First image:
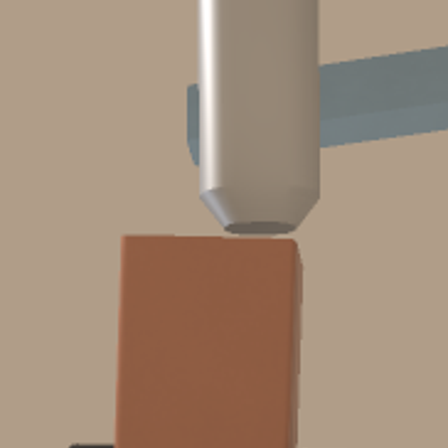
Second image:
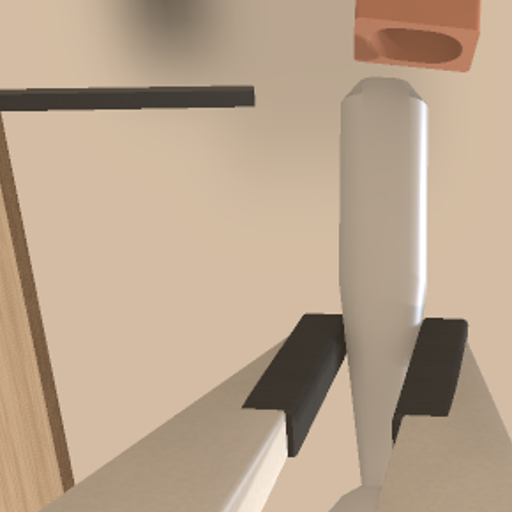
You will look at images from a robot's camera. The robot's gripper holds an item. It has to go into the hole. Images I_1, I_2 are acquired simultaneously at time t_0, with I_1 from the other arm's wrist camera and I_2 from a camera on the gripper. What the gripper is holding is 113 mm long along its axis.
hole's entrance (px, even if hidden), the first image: (215, 252)
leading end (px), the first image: (260, 228)
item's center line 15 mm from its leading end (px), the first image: (259, 111)
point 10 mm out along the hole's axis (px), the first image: (218, 172)
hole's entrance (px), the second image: (414, 46)
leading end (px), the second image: (384, 85)
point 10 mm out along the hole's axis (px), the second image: (412, 101)
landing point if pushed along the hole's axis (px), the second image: (385, 59)
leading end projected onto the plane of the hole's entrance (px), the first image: (259, 265)

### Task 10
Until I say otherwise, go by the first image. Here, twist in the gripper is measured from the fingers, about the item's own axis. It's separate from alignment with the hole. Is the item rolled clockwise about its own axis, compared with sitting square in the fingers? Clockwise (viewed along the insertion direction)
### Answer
yes

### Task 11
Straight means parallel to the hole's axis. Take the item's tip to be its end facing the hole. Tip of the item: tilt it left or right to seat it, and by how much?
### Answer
Left by 3°

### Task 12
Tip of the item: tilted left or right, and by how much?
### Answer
Right by 3°

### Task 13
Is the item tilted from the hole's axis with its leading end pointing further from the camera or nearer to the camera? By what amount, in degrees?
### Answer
0°

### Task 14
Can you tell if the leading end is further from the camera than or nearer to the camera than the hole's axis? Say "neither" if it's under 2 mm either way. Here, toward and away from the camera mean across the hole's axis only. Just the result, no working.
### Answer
further

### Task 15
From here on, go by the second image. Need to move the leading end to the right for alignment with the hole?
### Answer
yes

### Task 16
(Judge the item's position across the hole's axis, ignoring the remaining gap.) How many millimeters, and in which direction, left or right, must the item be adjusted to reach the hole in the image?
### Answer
5 mm, right
